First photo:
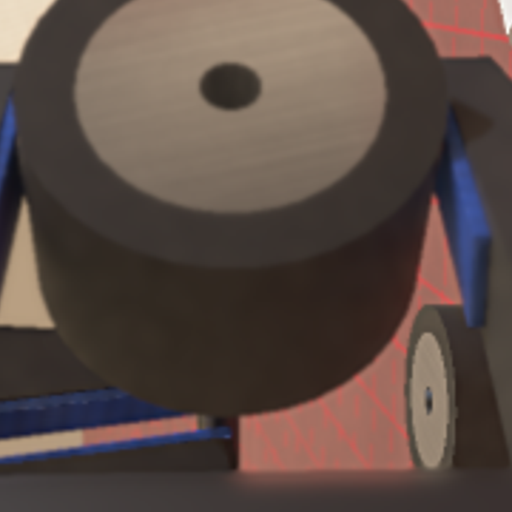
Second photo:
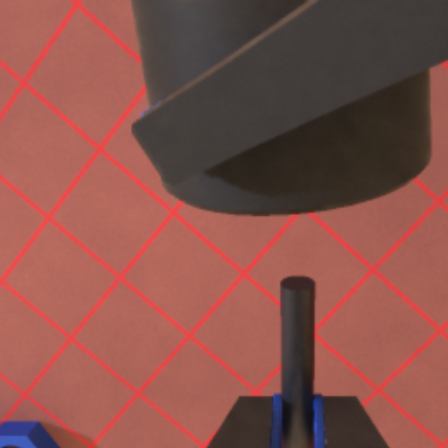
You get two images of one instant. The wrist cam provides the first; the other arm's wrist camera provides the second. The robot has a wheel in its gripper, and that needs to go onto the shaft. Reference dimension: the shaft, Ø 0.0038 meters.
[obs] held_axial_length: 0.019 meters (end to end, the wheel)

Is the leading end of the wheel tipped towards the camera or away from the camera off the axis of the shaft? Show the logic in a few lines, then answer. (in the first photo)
Leading end at (227, 252)
10 mm back along its center line: (229, 170)
If it were straight, that would be at (226, 181)
The difference has a component of 12.0 px away from the camera
At about 12.56 px/mm, that's 12.0 / 12.56 = 1.0 mm
Its tail end leans asin(1.0 / 10) = 6° that way, so its leading end points towards the camera
Answer: Towards
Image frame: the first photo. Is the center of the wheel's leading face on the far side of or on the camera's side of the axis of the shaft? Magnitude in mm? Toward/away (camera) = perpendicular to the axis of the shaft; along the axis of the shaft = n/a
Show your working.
The first photo: leading end at (227, 252), shaft at (216, 331)
The second photo: leading end at (296, 170), shaft at (297, 283)
Let g be the gap along the axis, d the offset away from the first photo's camera, and s the offset to the right in the first photo
s ≈ 0.9 mm
In the first photo it looks 5.7 mm out along the axis: 0.44 g + 0.9 d - 0.01 s = 5.7
In the second photo it looks 11.6 mm out along the axis: 0.9 g + 0.08 d + 0.43 s = 11.6
Solving: g = 12.4 mm, d = 0.3 mm
Answer: Far side, 0.3 mm
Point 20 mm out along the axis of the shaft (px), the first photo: (213, 204)
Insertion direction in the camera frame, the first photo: [-0.01, 0.55, 0.84]
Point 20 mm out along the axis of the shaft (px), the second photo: (297, 98)
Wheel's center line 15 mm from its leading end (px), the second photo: (281, 16)
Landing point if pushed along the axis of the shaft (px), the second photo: (296, 279)
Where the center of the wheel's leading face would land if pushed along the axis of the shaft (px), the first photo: (228, 327)
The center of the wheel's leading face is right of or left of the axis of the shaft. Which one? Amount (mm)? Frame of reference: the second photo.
Left, 0.2 mm
